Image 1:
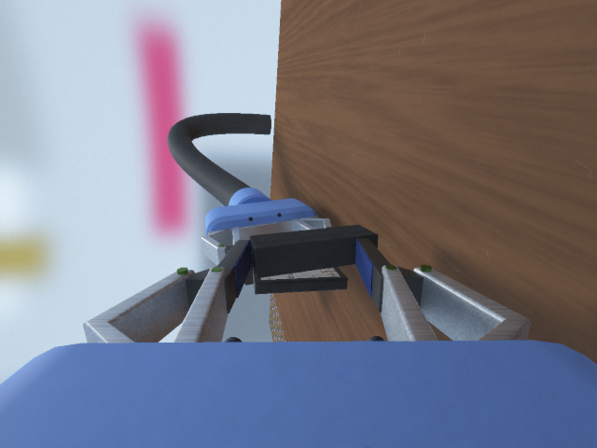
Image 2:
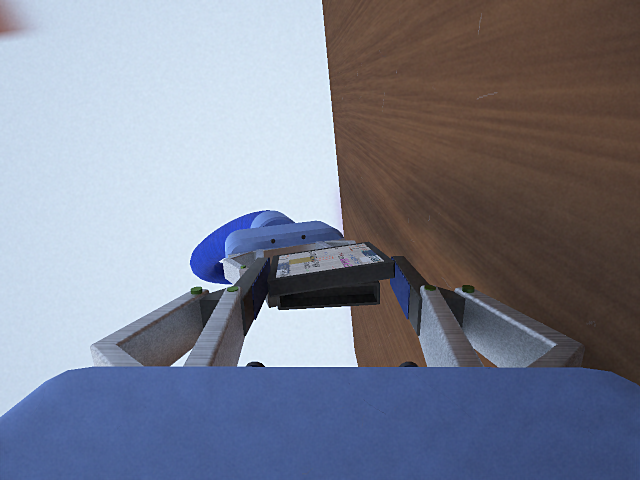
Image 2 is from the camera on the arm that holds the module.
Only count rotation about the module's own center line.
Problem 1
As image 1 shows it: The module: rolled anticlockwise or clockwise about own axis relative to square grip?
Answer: clockwise
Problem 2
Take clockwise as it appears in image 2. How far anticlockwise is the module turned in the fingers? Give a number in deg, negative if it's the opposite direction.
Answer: 6.5
